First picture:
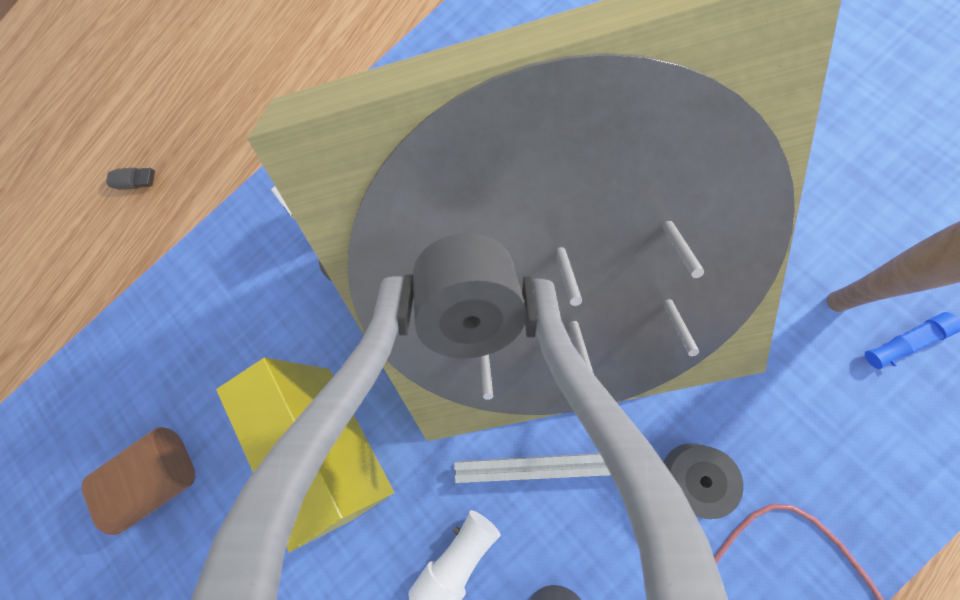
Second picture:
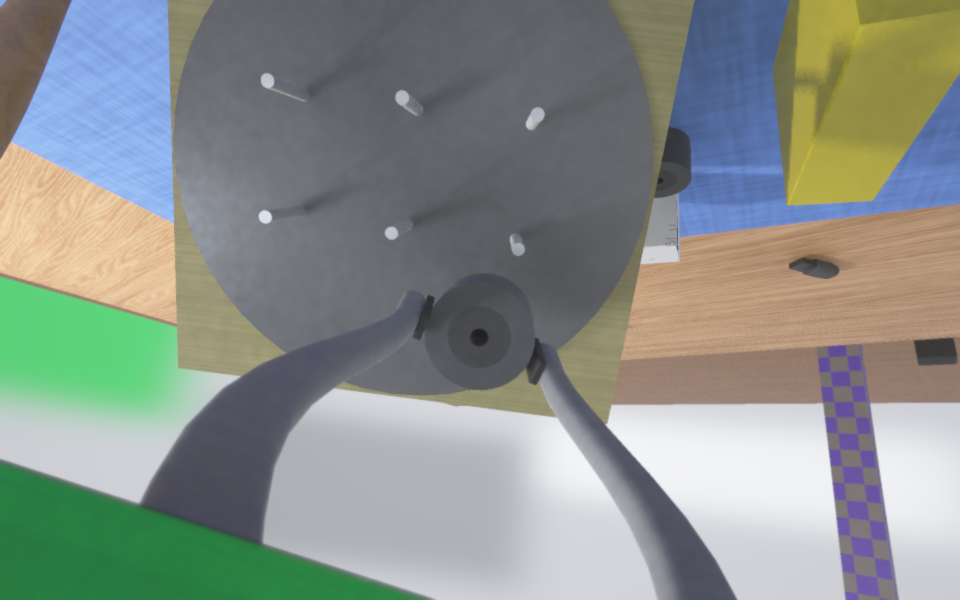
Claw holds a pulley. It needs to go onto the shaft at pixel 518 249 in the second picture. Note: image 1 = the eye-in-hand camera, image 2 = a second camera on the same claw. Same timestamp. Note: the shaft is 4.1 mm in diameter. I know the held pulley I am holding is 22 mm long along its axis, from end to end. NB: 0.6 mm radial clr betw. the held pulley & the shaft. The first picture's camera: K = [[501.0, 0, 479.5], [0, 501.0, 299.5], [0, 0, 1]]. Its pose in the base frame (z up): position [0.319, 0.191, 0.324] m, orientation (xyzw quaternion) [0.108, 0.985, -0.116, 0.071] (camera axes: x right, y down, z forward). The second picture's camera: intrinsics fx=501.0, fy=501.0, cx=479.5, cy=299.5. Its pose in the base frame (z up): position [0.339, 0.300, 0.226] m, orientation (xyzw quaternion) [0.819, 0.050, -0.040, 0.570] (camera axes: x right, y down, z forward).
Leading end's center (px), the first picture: (463, 272)
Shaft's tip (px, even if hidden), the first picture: (460, 327)
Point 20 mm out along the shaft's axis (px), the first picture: (463, 371)
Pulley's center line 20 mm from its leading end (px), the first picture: (470, 317)
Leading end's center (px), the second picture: (484, 320)
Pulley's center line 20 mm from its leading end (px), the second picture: (479, 335)
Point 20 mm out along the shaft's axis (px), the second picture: (520, 259)
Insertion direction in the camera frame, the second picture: [0.04, -0.24, 0.97]
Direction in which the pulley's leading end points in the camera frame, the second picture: [0.08, -0.18, 0.98]
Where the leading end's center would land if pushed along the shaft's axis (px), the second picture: (484, 319)
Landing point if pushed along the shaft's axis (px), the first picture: (463, 269)
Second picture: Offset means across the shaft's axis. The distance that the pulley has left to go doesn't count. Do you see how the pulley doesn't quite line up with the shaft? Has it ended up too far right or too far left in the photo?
It's ended up too far left.
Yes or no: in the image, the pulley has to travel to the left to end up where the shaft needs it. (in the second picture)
No
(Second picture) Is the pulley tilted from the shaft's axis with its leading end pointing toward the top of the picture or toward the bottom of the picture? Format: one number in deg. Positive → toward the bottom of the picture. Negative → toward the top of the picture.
4
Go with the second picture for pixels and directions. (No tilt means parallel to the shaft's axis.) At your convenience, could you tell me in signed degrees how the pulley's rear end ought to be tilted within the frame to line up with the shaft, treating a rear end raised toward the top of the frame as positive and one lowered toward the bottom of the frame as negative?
-4°
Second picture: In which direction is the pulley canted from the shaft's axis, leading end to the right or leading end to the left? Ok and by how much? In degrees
Right, 2°
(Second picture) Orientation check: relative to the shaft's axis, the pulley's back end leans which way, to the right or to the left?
Left
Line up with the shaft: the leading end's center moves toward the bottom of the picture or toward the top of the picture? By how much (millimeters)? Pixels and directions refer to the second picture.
Up, 24 mm
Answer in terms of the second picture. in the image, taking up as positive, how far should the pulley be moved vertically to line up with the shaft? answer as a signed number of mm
+24 mm
